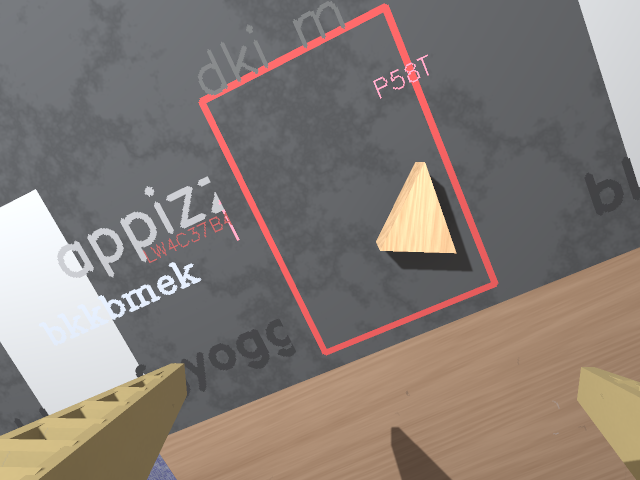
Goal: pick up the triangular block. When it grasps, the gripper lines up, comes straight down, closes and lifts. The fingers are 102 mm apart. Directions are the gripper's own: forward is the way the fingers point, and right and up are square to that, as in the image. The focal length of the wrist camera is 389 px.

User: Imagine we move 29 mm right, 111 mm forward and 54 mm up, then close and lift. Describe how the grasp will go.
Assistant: It's held firmly, and lifts cleanly.

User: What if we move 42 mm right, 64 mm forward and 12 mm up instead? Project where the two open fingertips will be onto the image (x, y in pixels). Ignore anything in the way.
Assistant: [341, 270] and [594, 269]

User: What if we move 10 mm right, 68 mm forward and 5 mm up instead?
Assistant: [268, 282] and [508, 282]
